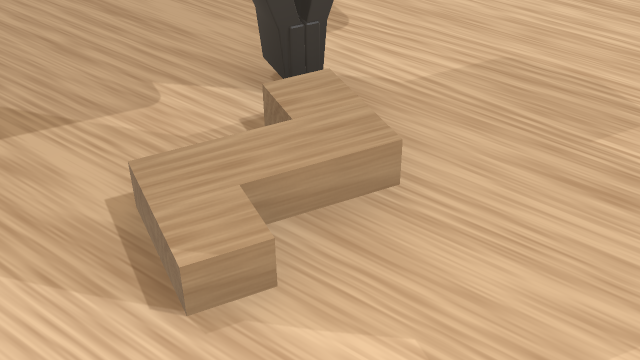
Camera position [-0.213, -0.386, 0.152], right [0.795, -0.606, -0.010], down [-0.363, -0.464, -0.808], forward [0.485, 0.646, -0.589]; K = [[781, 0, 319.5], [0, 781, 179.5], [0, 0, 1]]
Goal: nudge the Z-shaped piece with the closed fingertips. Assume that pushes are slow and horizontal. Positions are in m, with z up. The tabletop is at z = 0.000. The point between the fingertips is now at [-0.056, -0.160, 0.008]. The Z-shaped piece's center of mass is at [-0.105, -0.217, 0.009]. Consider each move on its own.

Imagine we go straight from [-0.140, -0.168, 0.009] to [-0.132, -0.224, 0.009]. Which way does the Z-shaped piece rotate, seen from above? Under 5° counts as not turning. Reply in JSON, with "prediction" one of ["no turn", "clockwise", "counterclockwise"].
{"prediction": "counterclockwise"}

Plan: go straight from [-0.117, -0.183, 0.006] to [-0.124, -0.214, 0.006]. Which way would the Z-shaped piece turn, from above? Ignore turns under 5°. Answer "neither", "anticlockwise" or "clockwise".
anticlockwise

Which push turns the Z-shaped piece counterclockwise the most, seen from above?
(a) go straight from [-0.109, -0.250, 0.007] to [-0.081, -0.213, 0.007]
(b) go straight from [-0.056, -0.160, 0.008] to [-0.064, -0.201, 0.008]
(a)

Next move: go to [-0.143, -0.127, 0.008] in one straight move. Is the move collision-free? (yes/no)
yes

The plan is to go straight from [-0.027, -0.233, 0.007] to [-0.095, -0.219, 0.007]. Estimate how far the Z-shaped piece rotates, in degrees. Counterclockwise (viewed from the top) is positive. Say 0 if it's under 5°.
0

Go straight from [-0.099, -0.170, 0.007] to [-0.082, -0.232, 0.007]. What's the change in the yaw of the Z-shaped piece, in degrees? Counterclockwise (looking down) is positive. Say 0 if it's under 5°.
-40
